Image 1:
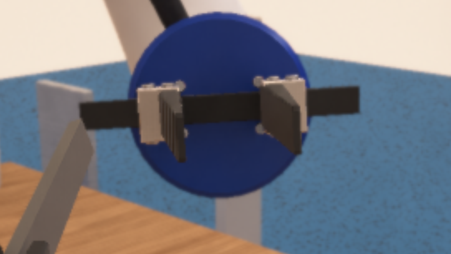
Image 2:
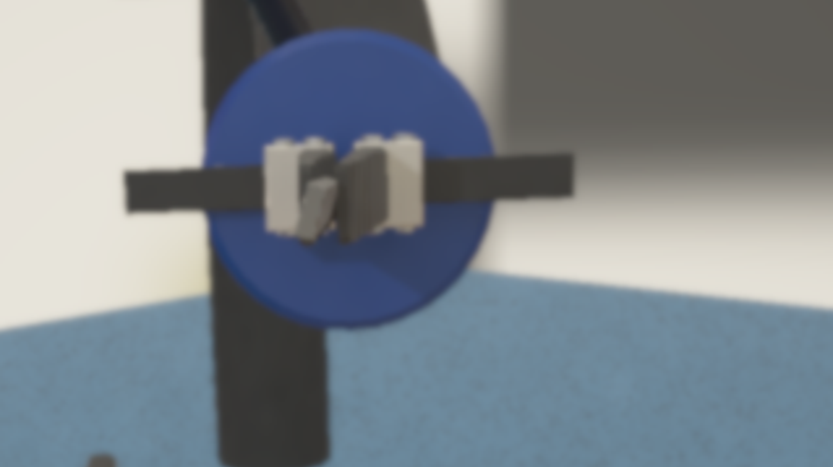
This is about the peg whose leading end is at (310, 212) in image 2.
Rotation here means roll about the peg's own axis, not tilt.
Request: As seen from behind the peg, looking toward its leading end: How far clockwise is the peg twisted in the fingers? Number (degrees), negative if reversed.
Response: -17
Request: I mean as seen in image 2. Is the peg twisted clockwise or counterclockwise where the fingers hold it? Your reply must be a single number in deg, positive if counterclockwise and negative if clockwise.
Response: -17
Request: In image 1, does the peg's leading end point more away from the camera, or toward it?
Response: away
